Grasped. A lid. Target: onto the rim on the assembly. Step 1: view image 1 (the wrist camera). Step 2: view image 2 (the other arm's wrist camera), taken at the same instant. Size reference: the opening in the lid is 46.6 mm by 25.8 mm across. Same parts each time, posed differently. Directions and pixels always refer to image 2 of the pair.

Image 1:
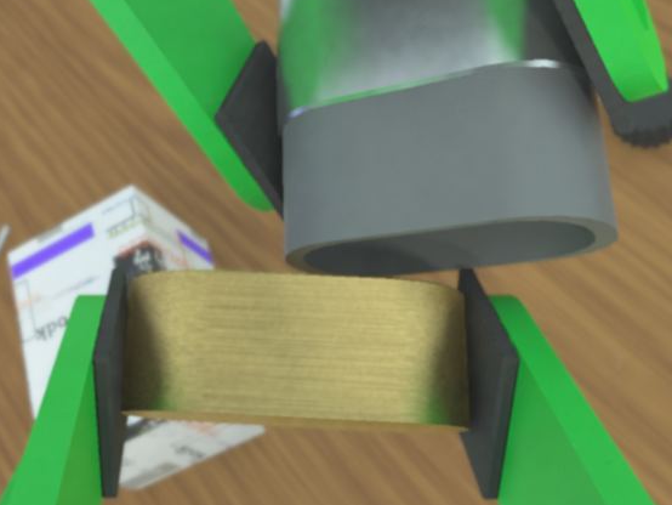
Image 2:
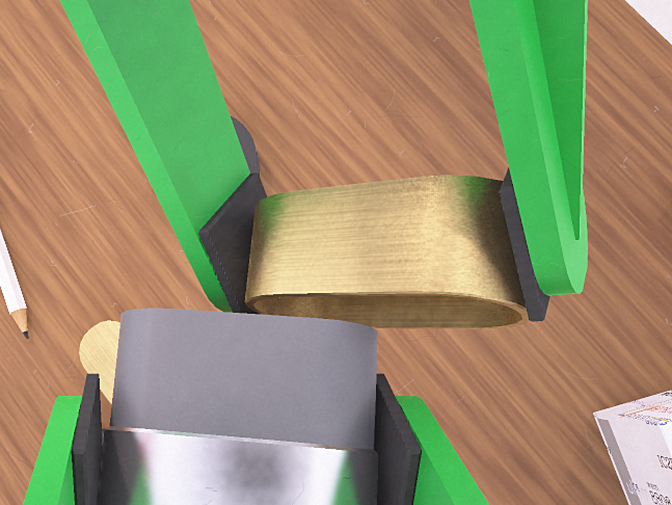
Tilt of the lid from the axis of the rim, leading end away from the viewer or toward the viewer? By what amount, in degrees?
0°
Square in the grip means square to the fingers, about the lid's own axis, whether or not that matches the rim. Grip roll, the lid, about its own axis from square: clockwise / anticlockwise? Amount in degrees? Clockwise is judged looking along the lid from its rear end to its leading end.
0°
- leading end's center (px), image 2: (378, 313)
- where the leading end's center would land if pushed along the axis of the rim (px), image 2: (377, 334)
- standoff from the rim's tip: 3.9 mm

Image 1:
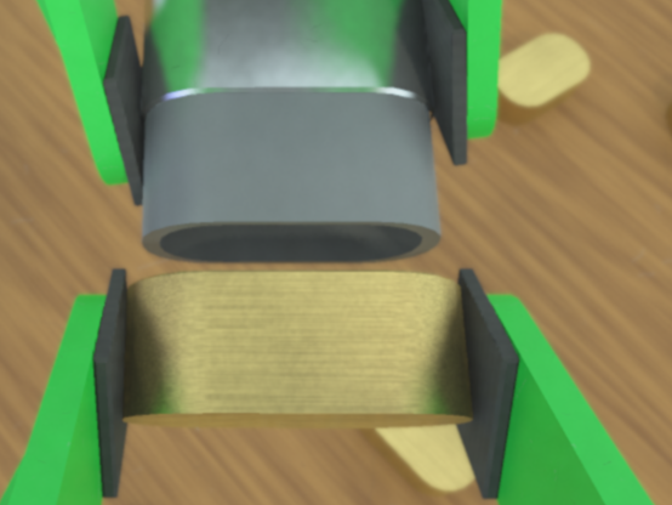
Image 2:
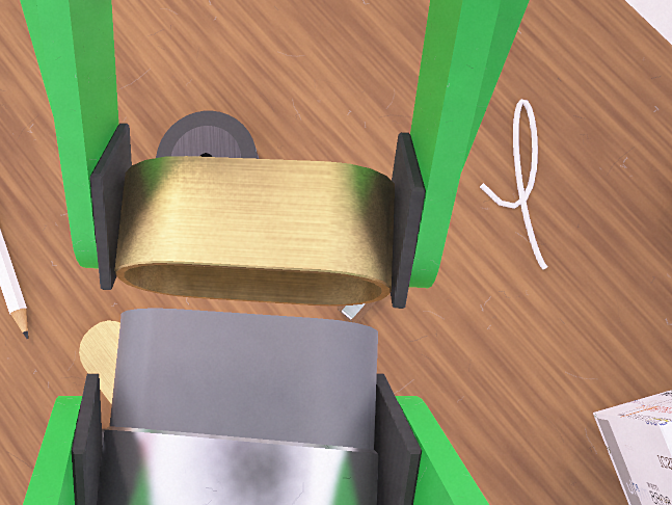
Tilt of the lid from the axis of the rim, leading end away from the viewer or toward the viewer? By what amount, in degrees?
0°
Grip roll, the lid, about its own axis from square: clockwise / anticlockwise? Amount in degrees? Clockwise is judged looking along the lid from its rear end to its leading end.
0°
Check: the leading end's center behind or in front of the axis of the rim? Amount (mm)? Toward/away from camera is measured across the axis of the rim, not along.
0.0 mm
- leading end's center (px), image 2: (250, 286)
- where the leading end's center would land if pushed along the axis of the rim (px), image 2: (247, 326)
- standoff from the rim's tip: 7.4 mm

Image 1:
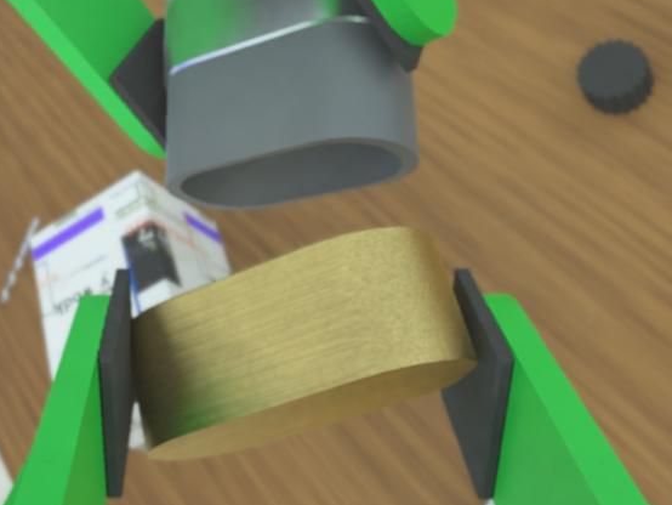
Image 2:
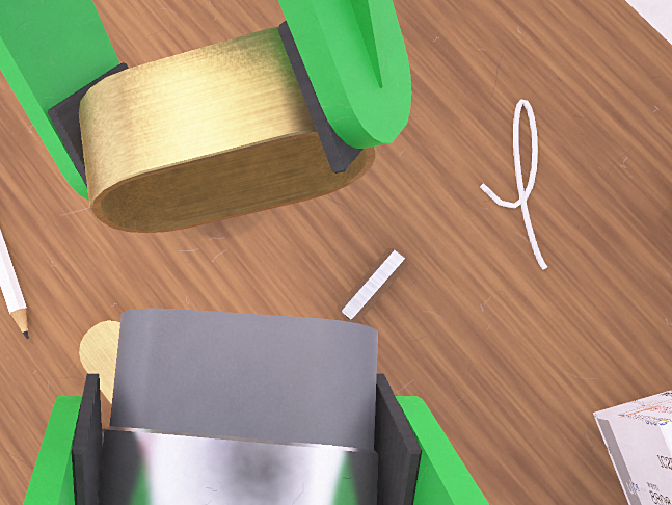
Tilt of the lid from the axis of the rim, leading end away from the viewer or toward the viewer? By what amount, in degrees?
toward, 4°
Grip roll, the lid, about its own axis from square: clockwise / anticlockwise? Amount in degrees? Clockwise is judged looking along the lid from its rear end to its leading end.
anticlockwise, 27°
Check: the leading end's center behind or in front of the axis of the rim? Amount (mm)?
in front, 10.8 mm
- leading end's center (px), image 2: (231, 187)
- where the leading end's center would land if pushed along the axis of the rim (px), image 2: (221, 313)
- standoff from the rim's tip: 22.2 mm

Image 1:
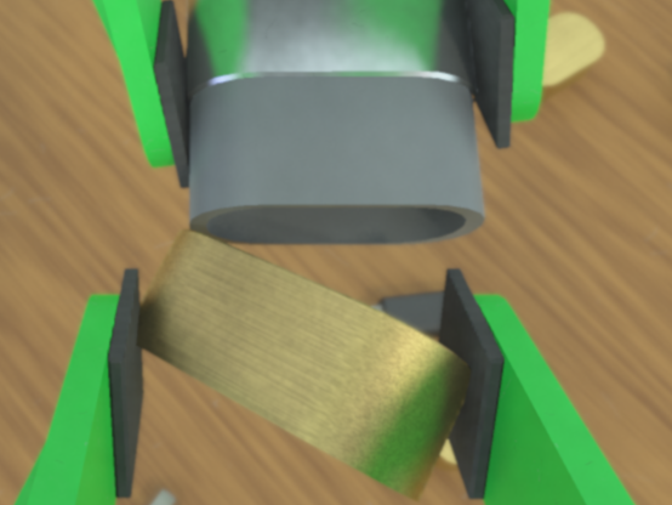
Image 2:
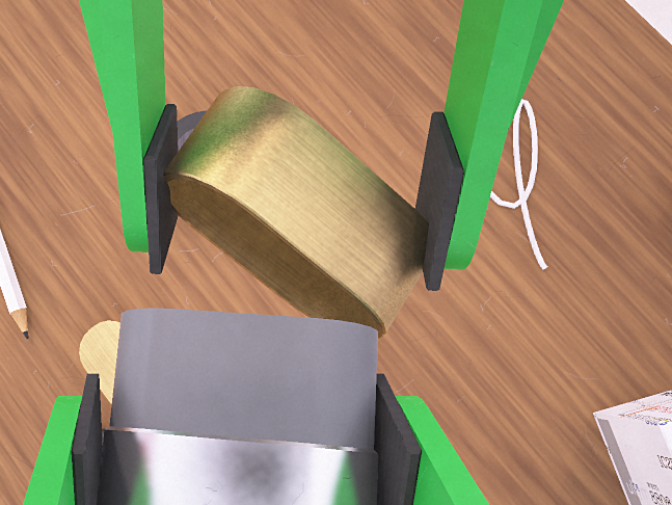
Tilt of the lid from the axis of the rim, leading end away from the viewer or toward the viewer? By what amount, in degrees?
toward, 4°
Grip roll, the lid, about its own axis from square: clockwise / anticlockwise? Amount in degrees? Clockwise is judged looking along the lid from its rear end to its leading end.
anticlockwise, 30°
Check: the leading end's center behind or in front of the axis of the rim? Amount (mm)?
in front, 2.2 mm
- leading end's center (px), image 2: (269, 261)
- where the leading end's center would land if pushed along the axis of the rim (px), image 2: (265, 325)
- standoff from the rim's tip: 11.8 mm
